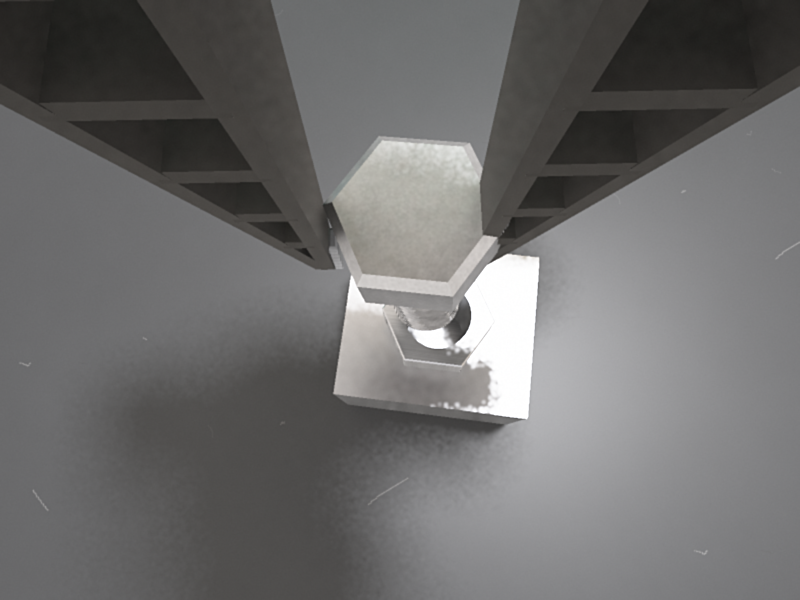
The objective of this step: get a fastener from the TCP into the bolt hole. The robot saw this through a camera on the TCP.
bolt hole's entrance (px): x=438, y=314
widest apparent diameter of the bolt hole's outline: 68 px
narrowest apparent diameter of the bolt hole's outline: 65 px
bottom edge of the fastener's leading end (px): x=427, y=330
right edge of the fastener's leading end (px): x=457, y=300
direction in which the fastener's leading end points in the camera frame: [0.08, 0.25, 0.97]
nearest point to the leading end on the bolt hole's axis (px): x=439, y=305
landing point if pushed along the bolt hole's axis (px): x=426, y=309
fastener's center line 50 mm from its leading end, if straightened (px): x=430, y=244
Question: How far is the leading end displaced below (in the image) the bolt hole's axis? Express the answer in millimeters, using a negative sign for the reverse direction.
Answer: -1.6
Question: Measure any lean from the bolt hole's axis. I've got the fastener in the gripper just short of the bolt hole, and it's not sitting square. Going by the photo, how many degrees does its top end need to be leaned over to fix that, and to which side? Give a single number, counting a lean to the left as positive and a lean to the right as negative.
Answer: -3°
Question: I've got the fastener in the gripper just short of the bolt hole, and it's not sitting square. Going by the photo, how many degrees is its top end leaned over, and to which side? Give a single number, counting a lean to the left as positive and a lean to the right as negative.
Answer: 3°
